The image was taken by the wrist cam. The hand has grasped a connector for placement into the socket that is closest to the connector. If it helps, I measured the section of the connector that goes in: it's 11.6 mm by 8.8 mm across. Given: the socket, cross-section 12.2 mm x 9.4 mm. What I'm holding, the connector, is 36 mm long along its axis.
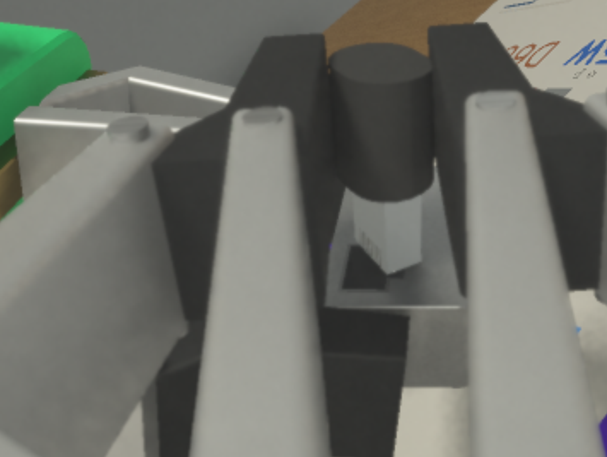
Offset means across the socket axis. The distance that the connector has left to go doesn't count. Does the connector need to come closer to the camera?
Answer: Yes.
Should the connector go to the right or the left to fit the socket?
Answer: It should go to the left.
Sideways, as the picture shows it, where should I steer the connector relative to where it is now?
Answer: Further left
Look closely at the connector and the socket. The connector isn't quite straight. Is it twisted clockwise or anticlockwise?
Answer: anticlockwise
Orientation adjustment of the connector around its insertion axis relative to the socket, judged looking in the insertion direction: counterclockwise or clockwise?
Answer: clockwise
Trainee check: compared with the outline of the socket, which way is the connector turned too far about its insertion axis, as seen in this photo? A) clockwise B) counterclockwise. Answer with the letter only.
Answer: B
